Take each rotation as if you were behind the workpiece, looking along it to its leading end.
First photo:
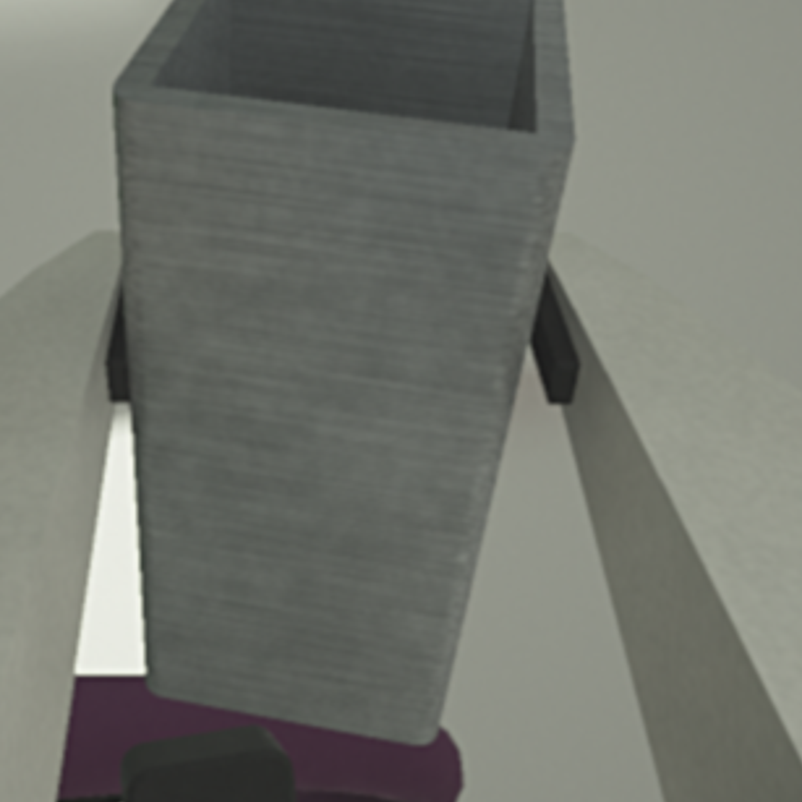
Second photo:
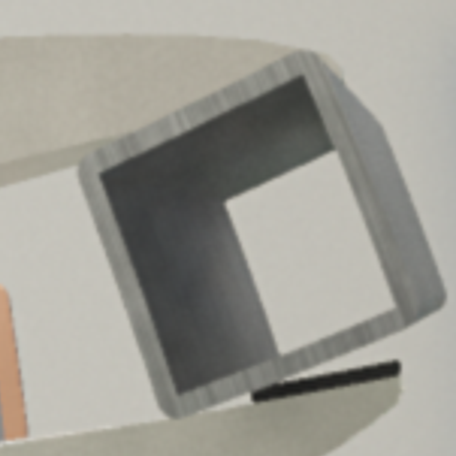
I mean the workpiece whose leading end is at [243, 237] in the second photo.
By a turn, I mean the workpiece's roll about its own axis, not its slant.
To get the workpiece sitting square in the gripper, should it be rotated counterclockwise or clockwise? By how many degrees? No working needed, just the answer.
10.5° counterclockwise
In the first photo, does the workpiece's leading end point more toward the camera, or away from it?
away
